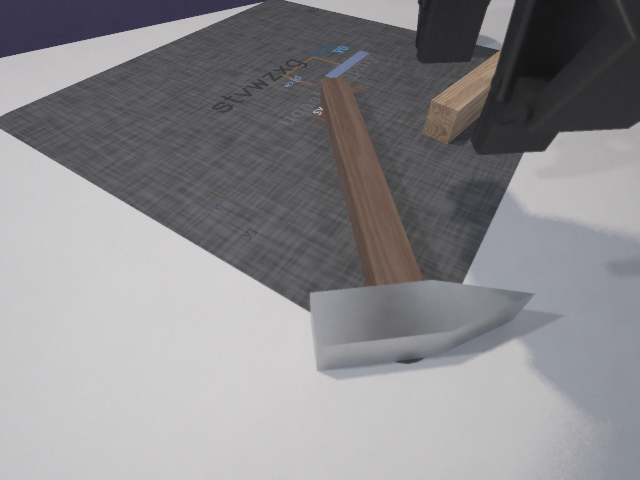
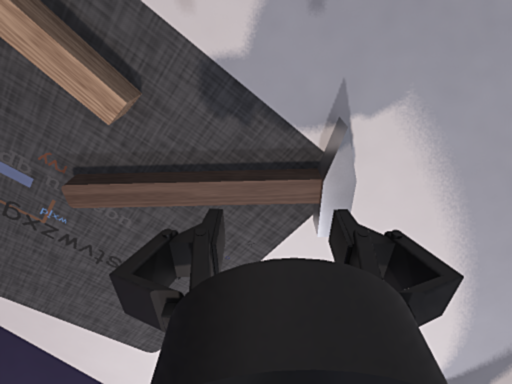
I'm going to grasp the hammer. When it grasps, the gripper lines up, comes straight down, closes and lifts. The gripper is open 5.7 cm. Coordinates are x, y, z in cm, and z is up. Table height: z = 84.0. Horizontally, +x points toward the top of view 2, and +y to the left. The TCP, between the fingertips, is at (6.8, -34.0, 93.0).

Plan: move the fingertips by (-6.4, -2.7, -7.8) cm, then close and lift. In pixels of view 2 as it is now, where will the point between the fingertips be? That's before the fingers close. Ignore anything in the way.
(300, 226)

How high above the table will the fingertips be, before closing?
1.2 cm

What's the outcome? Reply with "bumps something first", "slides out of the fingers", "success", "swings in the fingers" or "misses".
bumps something first

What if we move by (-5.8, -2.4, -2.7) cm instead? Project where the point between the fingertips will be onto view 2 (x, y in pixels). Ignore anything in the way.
(304, 265)

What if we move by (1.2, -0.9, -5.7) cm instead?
(286, 159)

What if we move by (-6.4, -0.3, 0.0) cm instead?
(278, 301)

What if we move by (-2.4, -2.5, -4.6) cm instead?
(307, 210)
